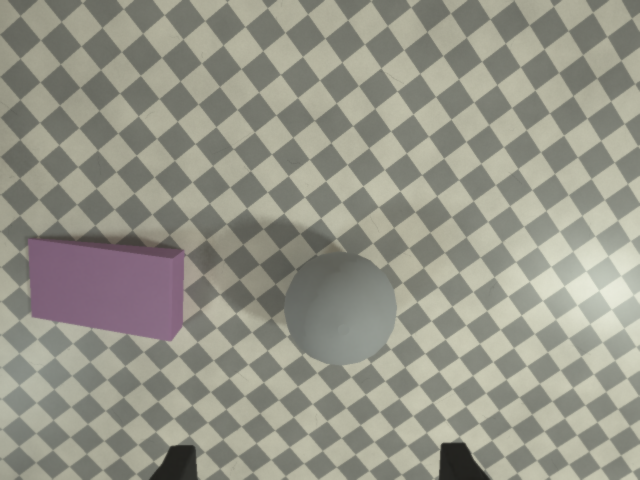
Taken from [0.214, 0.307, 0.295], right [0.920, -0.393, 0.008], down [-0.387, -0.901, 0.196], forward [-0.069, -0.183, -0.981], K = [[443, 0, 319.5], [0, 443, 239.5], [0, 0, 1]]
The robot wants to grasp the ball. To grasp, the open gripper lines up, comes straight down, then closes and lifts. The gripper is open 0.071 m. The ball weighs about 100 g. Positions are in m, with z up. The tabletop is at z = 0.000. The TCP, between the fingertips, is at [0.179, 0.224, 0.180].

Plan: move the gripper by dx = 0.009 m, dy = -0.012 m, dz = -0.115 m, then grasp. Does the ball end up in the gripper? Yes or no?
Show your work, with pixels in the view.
Open fingertips: [275, 332] and [404, 330]
Their height above the table: 0.065 m
Way in: clear.
The fingers overlap it by 0.004 m from their tips.
They meet a corner or a slope.
That's too steep for friction to hold.
Answer: No

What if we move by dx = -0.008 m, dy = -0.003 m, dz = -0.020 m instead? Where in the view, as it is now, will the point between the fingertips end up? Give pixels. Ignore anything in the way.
[299, 439]

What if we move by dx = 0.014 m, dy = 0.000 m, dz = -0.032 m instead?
[352, 388]

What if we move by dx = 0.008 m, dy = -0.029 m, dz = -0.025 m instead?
[369, 472]

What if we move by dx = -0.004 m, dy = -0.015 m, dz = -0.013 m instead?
[324, 476]

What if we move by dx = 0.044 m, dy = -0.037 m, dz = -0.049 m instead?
[450, 415]

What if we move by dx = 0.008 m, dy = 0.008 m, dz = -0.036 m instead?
[329, 371]

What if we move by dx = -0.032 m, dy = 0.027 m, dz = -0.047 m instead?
[216, 354]
